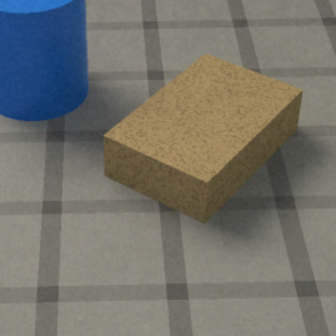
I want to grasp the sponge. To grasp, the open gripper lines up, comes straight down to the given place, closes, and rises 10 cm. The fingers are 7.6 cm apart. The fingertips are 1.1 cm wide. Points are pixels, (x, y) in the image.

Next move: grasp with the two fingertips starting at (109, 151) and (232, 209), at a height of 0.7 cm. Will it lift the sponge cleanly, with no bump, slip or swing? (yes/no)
yes
